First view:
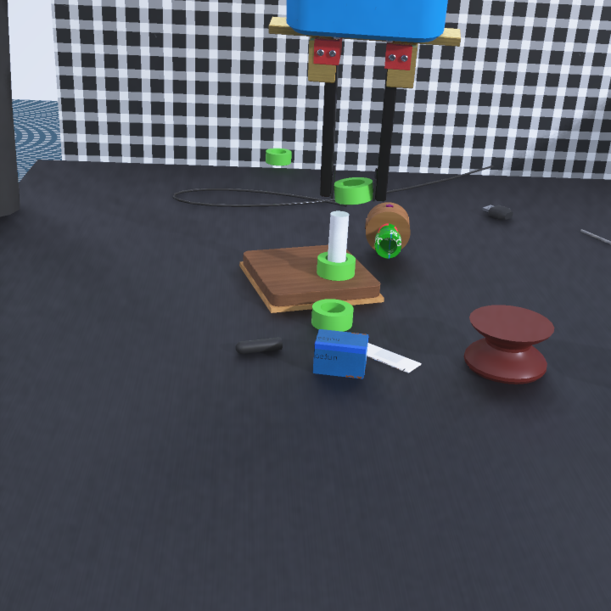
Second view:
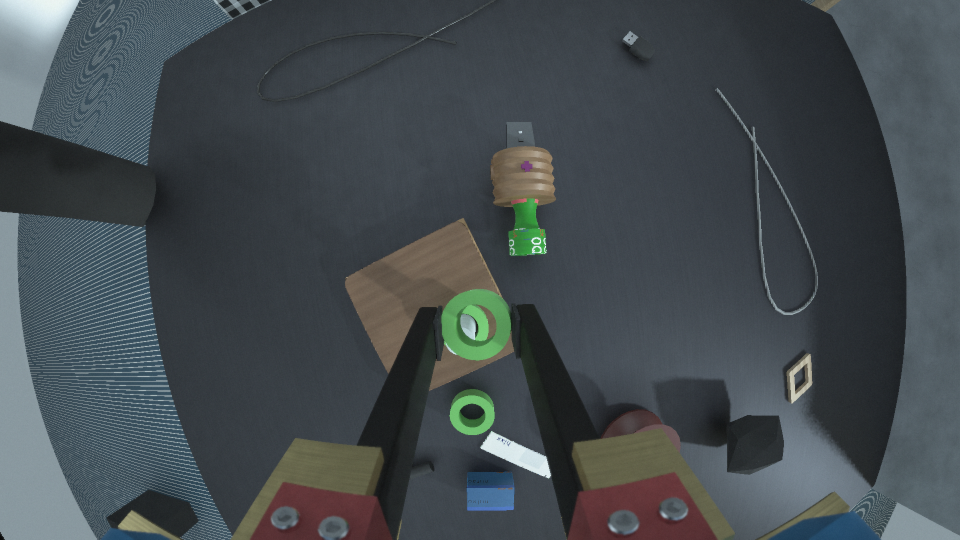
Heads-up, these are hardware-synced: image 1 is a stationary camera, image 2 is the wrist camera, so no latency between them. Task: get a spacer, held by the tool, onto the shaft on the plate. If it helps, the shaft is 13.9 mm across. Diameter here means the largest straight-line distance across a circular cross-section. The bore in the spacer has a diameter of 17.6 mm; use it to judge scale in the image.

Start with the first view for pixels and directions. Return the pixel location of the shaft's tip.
(339, 214)
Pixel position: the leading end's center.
(354, 199)
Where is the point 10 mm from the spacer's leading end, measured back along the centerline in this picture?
(353, 186)
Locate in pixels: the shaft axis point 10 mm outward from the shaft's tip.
(340, 201)
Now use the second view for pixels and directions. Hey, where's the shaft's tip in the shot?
(460, 341)
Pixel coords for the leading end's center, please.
(479, 321)
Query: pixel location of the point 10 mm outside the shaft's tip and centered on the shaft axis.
(458, 345)
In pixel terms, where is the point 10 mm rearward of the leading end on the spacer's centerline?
(476, 324)
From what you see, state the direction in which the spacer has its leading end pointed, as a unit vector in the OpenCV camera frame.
[0.13, 0.02, 0.99]
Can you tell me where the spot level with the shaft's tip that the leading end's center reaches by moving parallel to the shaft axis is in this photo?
(479, 318)
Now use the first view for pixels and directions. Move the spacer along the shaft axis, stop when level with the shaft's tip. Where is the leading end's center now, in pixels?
(353, 210)
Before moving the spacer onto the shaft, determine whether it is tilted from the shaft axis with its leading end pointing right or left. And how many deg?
Right, 8 deg
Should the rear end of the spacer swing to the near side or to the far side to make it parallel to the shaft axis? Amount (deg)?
Near side, 1 deg
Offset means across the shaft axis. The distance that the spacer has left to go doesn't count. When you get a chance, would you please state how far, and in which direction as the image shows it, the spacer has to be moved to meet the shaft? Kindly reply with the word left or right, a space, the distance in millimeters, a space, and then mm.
left 10.1 mm
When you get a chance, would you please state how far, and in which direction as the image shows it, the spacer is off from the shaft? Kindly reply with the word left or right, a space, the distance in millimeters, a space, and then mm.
right 10.1 mm
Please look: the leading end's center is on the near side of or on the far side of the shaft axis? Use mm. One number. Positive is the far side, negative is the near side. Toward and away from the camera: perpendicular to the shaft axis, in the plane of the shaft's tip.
10.3
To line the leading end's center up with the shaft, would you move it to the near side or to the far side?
Near side
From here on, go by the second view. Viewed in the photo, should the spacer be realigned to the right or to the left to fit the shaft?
Left
